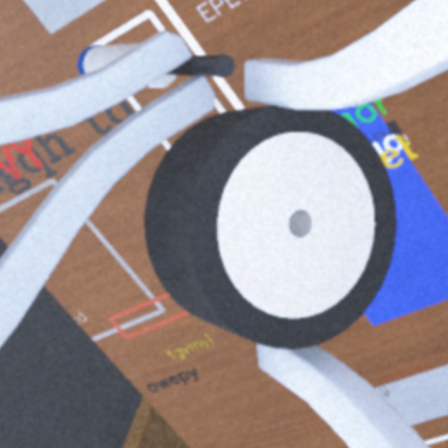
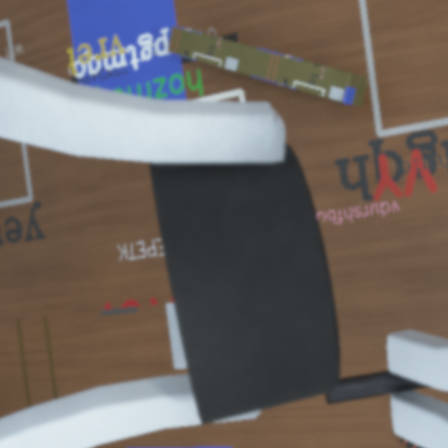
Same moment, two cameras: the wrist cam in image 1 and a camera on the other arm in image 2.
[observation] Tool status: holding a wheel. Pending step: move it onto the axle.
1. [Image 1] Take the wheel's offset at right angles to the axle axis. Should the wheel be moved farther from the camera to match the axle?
No
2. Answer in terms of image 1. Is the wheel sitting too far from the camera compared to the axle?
Yes
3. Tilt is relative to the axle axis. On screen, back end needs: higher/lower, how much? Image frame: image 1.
Lower, 6°
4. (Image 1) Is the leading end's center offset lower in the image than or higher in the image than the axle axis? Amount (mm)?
lower, 29.0 mm
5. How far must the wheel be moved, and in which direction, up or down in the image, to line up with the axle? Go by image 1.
29.0 mm up
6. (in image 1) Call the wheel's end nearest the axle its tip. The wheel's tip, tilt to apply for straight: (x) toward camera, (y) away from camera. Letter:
x
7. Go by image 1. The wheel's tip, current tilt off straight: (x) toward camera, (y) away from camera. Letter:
y
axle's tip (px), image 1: (224, 66)
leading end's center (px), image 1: (244, 216)
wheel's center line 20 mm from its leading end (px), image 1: (294, 222)
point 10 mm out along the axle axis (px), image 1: (247, 66)
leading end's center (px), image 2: (308, 265)
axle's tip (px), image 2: (326, 392)
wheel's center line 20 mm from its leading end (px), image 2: (188, 290)
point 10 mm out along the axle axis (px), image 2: (274, 401)
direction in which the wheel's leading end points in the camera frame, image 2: [0.94, -0.19, 0.27]
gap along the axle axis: 4.5 mm
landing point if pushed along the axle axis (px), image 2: (334, 263)
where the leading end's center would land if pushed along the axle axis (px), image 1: (233, 212)
